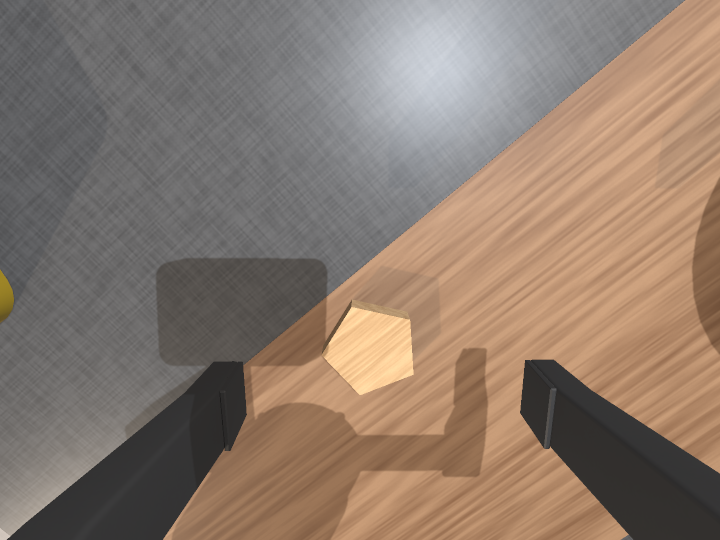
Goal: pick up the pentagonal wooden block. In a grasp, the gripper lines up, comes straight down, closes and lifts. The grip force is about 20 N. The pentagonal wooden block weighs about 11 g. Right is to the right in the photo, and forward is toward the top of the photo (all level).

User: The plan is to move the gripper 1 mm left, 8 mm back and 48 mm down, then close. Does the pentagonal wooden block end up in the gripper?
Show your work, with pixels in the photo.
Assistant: Open fingertips: (269, 355) and (482, 353)
Their height above the table: 8 mm
Way in: clear.
The fingers overlap it by 4 mm from their tips.
Width at the pads: 45 mm
Once gripped, the pads press on it head-on.
Weight: about 11 g
Center of mass: (370, 346), 4 mm horizontally from the middle of where it's gripped
The pads can hold that.
Answer: Yes

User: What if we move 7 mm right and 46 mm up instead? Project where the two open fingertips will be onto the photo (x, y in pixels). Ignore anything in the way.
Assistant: (226, 471) and (609, 468)
